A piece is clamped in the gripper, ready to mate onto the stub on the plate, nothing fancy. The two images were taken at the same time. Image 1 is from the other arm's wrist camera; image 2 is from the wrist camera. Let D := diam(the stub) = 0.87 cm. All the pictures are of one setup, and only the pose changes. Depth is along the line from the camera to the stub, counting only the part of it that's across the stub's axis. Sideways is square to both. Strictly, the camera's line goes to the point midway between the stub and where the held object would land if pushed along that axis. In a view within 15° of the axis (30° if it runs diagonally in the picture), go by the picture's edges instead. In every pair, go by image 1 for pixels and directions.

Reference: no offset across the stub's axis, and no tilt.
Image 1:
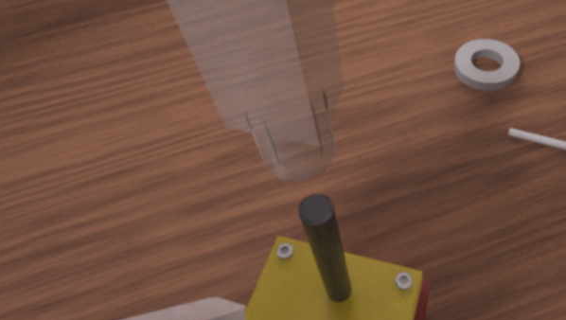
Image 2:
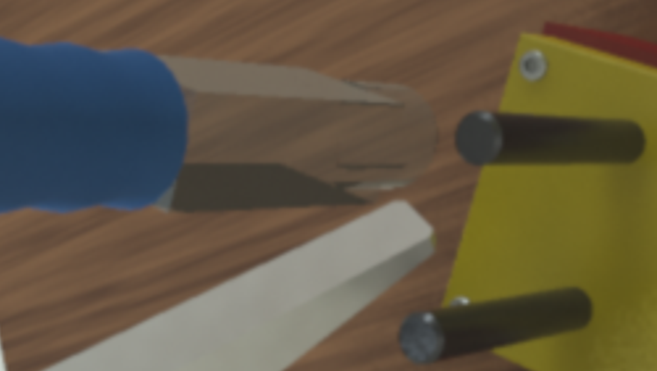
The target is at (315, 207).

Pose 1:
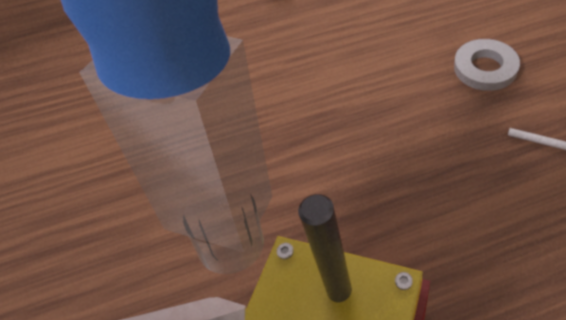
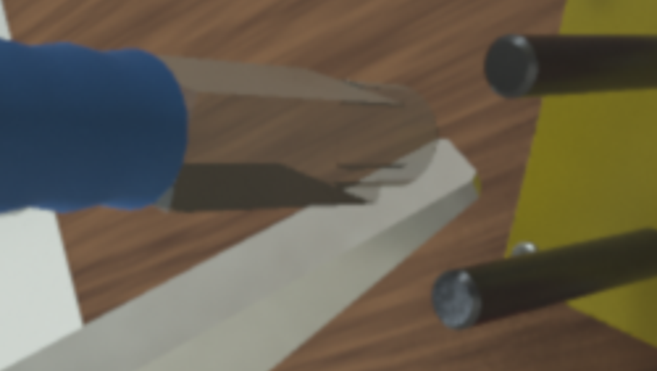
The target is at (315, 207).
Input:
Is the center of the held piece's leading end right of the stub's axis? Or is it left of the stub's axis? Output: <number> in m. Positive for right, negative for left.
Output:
-0.021
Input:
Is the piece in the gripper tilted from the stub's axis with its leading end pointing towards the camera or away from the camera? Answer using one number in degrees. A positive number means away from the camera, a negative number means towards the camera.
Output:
-1.1
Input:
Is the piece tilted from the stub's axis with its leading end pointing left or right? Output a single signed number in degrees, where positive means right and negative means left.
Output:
-7.0

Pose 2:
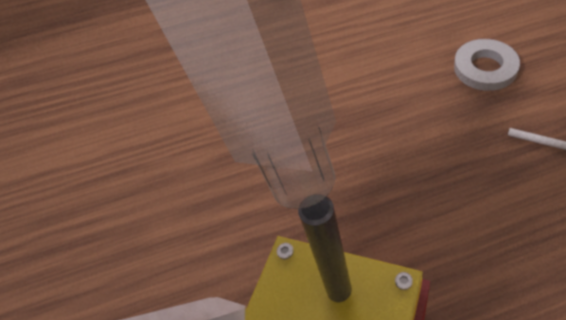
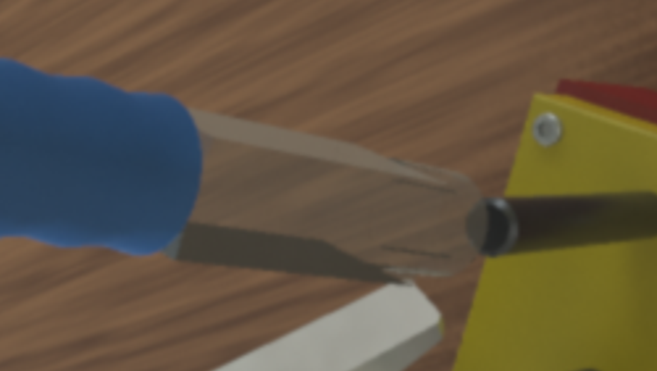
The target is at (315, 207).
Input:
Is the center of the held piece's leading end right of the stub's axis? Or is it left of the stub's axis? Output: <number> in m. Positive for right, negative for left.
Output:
-0.001
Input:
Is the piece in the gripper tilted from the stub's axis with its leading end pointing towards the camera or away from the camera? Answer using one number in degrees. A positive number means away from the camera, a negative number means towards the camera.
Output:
-9.3
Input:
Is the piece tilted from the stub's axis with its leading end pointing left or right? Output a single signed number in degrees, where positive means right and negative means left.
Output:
+4.0

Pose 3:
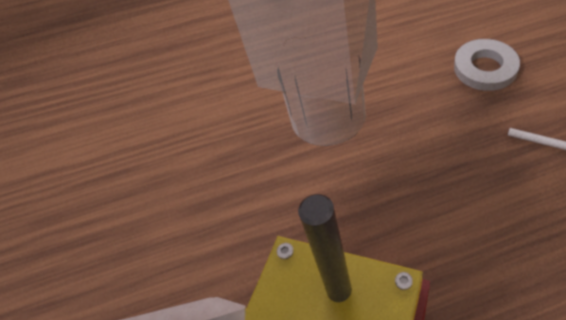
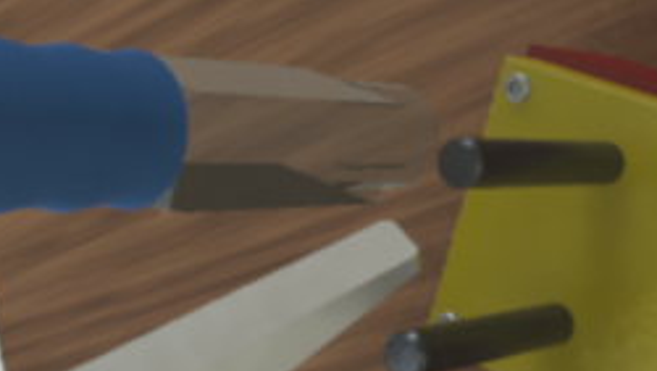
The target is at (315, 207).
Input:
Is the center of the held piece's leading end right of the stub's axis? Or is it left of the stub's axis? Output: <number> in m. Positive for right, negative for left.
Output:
+0.007
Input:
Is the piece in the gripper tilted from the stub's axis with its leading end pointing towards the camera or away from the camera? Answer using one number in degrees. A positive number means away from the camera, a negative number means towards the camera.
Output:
0.0
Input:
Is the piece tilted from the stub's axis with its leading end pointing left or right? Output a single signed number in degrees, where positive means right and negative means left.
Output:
0.0

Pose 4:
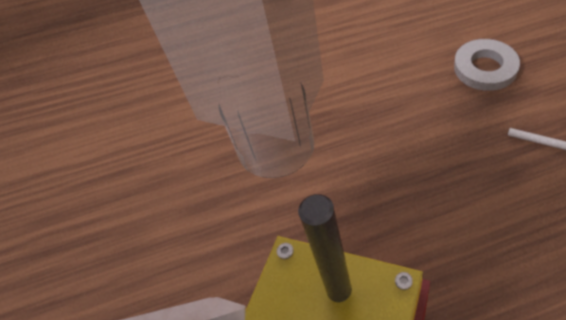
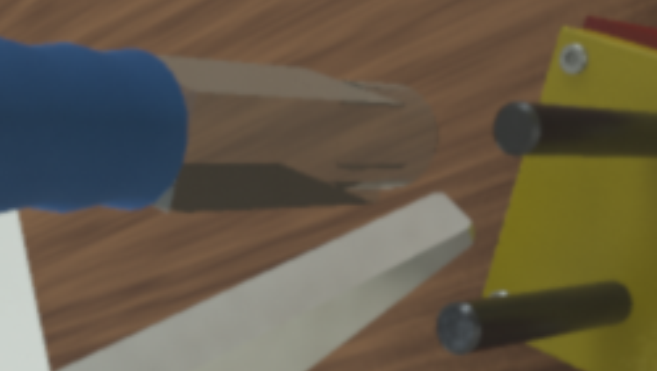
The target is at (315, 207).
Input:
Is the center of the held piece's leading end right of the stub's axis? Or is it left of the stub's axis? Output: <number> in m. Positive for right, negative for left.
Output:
-0.004
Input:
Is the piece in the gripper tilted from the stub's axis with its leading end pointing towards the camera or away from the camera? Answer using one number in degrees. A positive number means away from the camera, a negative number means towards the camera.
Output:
+0.8
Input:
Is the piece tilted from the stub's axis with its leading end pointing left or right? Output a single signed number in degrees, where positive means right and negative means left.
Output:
-1.7

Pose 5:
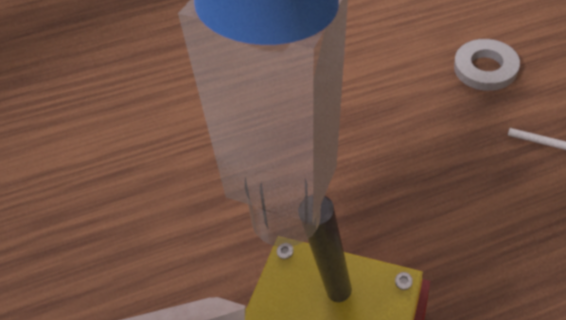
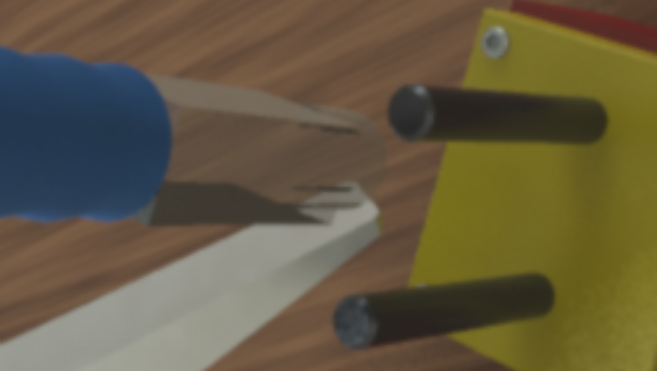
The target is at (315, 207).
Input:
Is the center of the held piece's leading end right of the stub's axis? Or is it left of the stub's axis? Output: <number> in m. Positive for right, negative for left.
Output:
-0.007
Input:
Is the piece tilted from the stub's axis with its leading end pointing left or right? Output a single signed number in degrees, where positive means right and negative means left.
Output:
-8.7
